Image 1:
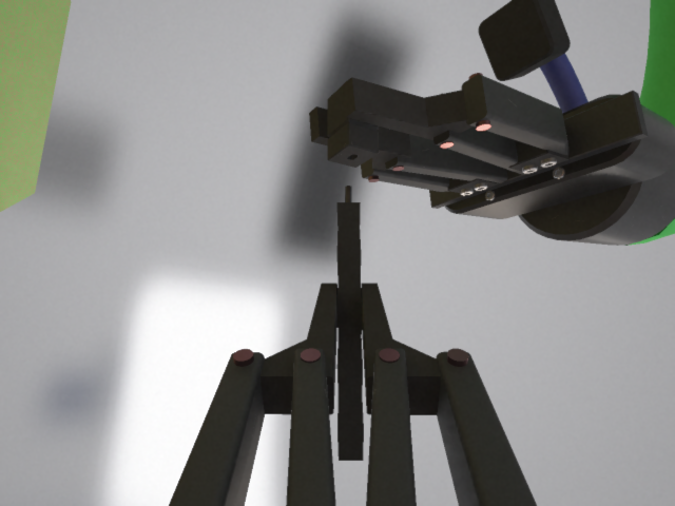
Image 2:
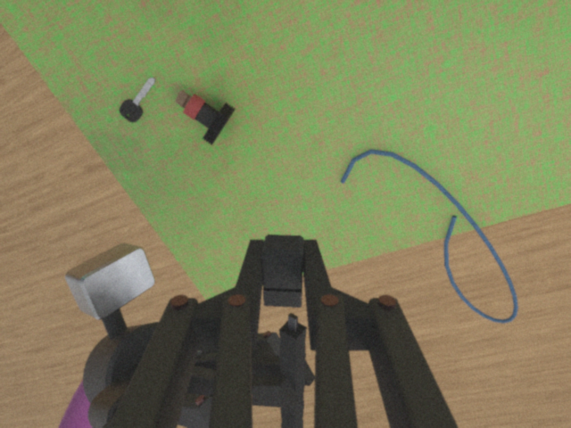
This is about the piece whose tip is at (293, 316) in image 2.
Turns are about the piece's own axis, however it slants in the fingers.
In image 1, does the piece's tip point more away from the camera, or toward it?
away
